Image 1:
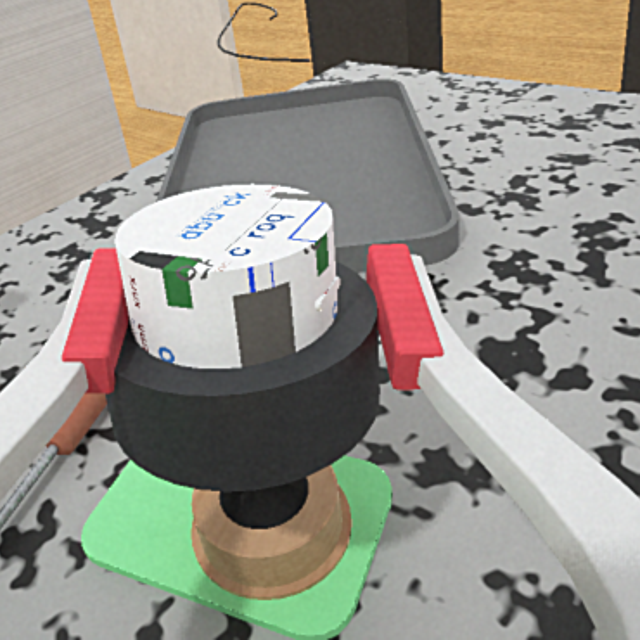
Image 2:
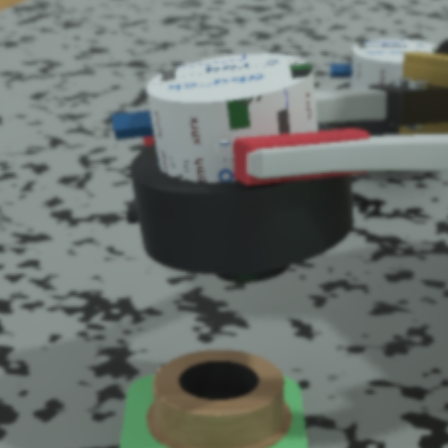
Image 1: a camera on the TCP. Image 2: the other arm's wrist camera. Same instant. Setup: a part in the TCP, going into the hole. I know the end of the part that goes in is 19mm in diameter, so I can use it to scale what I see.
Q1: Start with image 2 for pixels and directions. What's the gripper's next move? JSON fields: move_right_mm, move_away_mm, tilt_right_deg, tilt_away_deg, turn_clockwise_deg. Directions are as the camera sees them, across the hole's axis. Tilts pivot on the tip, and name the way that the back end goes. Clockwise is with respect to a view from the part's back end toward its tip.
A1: {"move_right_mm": -8.1, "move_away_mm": -5.3, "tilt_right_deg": 7, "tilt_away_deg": 0, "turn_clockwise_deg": 0}
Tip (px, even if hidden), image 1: [249, 432]
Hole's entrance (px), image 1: [263, 490]
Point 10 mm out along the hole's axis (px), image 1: [256, 457]
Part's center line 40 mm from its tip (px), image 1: [225, 237]
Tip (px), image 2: [252, 266]
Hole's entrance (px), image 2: [218, 379]
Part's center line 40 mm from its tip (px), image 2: [231, 90]
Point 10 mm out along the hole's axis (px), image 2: [218, 342]
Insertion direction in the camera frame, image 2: [-0.01, 0.82, 0.57]
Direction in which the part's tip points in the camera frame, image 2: [0.11, 0.82, 0.57]
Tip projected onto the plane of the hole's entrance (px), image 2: [251, 369]
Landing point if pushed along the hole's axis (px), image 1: [270, 527]
